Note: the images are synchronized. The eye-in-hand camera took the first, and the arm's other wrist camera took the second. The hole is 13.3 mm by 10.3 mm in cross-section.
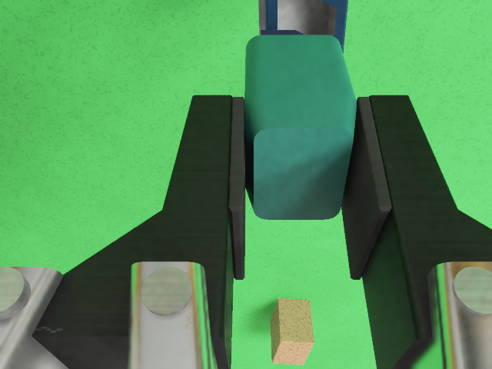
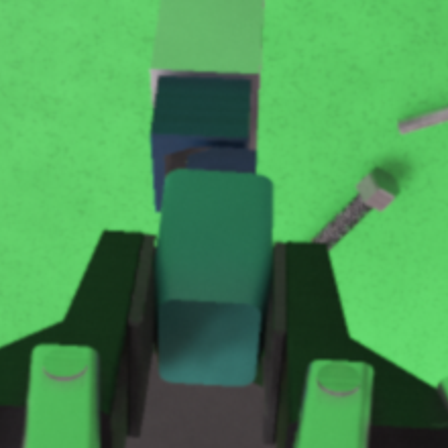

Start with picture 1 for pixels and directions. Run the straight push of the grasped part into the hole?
Not yet. Tilt the grasped part's rear end 5° towards the camera, pivoting on its leading end. Shift the grasped part 4.1 mm right and 3.0 mm towards the camera. Then guide it straight in.
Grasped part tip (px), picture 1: (287, 63)
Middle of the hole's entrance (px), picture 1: (305, 35)
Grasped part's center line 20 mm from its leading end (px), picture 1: (294, 130)
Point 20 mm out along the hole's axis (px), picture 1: (317, 85)
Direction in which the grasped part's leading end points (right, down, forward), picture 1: [0.00, -0.70, 0.72]
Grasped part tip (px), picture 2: (221, 179)
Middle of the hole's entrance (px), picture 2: (199, 178)
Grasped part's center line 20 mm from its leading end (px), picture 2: (213, 281)
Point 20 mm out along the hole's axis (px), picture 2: (189, 284)
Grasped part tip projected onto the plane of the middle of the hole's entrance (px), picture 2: (222, 162)
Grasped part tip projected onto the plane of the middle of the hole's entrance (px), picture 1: (286, 55)
